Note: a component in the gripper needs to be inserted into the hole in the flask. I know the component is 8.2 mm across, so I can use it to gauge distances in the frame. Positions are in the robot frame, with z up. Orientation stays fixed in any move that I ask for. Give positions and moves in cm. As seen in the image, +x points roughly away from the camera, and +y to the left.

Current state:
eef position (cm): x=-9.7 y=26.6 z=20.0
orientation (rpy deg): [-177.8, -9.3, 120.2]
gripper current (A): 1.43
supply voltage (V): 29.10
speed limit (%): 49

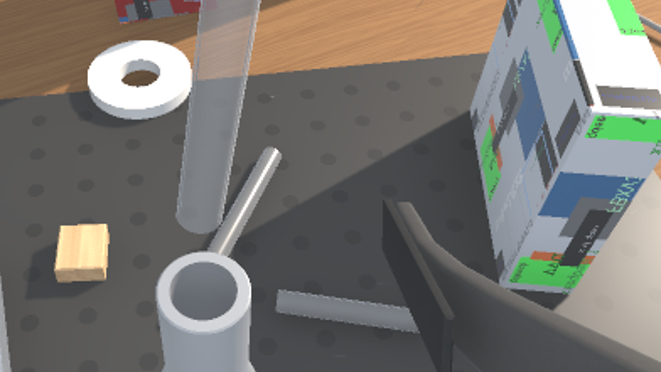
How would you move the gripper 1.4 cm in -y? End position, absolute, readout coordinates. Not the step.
x=-9.7 y=25.2 z=20.0
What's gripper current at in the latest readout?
1.43 A
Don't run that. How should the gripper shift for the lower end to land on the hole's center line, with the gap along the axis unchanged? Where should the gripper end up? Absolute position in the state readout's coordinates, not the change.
x=-9.7 y=26.6 z=20.0
